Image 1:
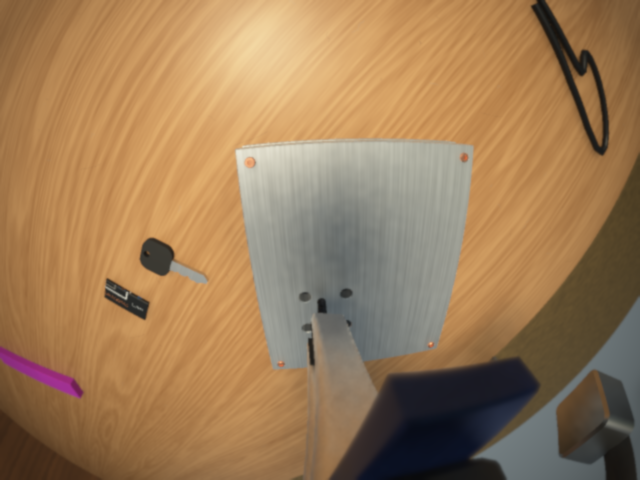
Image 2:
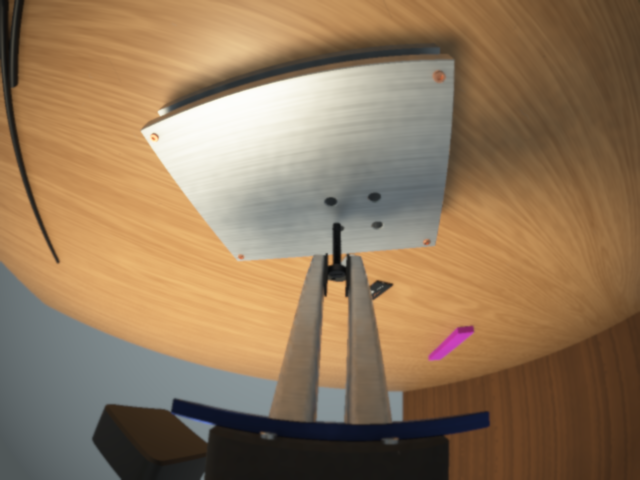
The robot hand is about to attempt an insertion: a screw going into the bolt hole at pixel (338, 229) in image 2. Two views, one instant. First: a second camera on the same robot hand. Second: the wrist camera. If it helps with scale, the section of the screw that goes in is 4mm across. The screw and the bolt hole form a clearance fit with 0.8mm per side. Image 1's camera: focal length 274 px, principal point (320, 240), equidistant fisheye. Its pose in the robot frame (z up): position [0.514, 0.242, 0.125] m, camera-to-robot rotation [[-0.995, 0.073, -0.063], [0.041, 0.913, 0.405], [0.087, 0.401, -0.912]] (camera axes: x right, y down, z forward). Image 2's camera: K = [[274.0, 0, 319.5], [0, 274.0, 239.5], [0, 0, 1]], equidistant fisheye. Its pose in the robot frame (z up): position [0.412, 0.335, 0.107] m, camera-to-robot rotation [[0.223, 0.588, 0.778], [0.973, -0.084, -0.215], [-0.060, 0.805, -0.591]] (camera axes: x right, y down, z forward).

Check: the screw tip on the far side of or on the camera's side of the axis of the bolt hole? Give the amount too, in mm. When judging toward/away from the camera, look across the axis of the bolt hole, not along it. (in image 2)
7.2 mm to the camera's side
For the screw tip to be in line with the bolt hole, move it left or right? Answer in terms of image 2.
right
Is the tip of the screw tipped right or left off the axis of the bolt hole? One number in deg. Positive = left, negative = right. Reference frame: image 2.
2
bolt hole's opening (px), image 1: (305, 297)
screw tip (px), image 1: (321, 301)
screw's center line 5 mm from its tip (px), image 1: (322, 308)
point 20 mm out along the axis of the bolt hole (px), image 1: (307, 326)
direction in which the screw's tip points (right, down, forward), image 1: [-0.04, -0.42, 0.91]
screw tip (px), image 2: (336, 224)
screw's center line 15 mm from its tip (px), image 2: (336, 252)
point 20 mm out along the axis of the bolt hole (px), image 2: (337, 264)
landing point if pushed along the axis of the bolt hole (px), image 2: (336, 219)
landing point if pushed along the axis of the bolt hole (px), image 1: (320, 297)
